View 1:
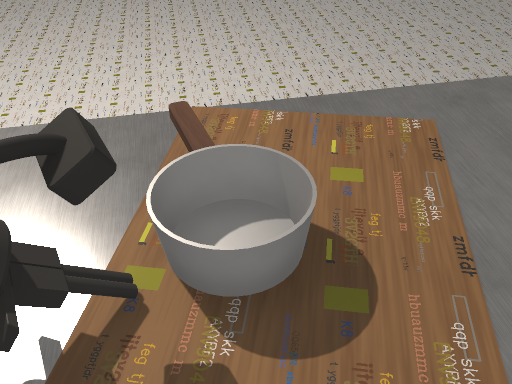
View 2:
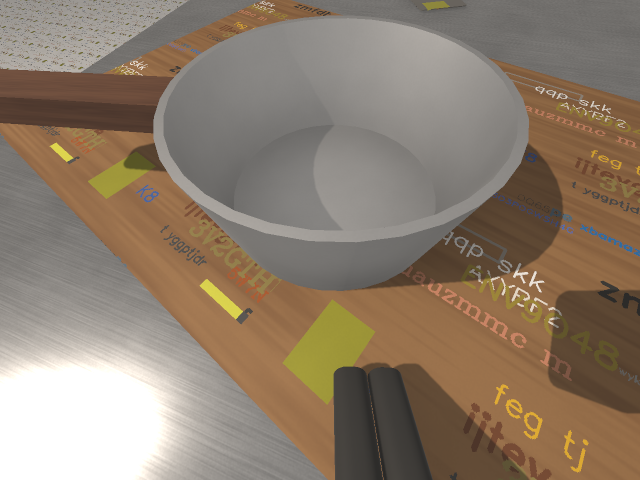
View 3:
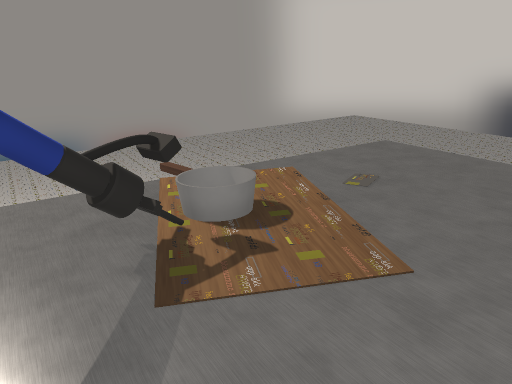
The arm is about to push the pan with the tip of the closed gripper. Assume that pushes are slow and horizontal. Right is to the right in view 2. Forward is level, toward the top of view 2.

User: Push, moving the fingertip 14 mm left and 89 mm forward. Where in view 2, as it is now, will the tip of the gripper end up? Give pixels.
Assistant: (326, 194)

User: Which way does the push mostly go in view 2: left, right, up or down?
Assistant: up

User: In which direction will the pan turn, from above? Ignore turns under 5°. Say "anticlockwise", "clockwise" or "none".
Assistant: none

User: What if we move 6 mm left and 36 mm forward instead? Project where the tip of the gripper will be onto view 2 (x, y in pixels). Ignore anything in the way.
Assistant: (346, 286)
